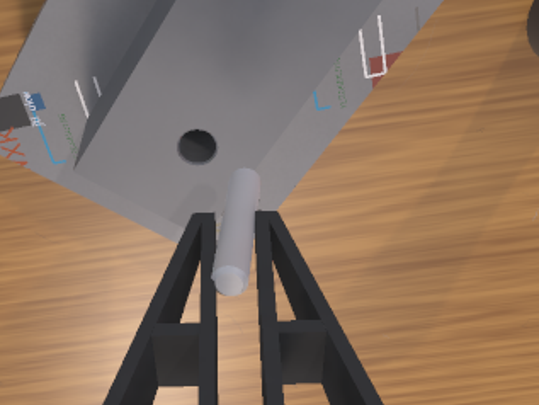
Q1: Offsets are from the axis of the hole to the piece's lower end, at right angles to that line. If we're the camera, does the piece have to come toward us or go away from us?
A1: away from us
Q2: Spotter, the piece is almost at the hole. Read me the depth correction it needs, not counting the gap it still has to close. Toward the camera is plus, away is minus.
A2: -3.0 mm
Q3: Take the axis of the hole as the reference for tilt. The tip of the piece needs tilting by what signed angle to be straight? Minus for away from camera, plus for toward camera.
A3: +2°
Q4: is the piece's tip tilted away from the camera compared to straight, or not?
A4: yes
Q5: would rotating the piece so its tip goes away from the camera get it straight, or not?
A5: no
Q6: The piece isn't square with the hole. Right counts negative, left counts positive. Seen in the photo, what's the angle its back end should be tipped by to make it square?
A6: -6°
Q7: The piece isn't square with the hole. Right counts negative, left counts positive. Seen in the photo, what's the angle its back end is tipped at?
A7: 6°
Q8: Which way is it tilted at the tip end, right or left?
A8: right
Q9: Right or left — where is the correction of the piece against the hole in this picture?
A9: Left
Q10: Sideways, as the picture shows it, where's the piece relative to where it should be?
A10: Too far right
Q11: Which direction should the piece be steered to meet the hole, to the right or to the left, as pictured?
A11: It should be steered to the left.
